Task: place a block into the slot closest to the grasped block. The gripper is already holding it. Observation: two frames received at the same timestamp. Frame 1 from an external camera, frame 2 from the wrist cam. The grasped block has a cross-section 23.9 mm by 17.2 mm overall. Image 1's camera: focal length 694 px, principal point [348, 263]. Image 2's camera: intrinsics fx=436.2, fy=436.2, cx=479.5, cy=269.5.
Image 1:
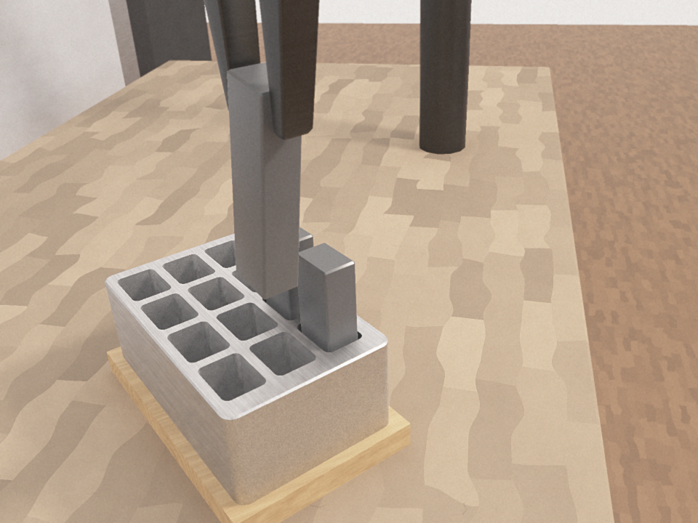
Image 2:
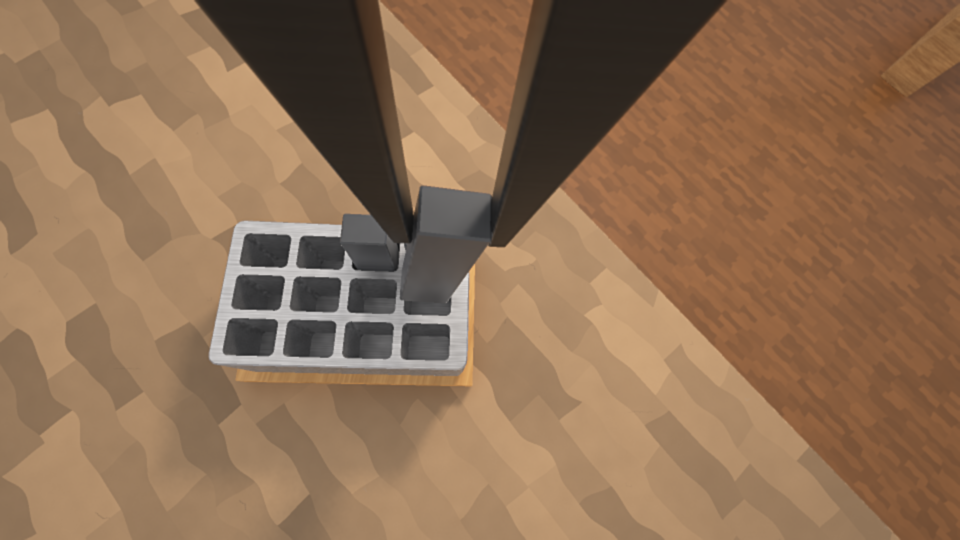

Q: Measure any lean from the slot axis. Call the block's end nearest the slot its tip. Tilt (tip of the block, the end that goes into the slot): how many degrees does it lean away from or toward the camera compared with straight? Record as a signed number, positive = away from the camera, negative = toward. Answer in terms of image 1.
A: 8°
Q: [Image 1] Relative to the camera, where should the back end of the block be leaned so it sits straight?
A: Away from the camera
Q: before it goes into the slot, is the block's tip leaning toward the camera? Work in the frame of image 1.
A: no
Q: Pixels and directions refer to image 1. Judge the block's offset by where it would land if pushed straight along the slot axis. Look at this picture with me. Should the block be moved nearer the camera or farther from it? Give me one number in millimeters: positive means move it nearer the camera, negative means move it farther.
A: -1.9 mm
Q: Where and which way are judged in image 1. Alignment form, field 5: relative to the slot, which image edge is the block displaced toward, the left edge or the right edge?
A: Left edge
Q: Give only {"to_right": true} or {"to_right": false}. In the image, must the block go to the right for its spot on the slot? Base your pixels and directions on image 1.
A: {"to_right": true}
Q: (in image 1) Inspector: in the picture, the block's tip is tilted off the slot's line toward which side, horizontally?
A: Left
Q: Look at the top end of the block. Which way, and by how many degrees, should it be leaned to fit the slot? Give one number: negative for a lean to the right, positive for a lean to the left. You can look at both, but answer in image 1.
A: +4°
